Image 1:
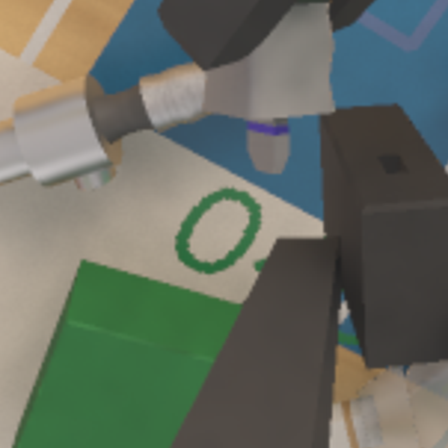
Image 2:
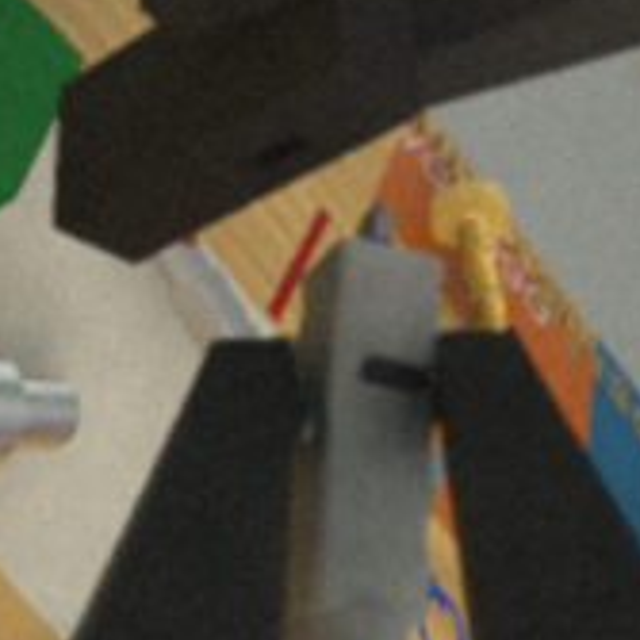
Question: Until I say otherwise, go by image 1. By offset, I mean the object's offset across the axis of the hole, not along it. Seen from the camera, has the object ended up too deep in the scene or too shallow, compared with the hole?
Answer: Too shallow
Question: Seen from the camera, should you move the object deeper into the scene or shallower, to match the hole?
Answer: Deeper
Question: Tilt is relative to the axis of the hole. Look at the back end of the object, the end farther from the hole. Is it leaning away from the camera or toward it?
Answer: Away
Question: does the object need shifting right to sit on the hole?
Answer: yes
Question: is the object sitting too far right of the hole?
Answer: no
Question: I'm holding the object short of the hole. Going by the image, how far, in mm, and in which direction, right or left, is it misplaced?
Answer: 12.2 mm, left
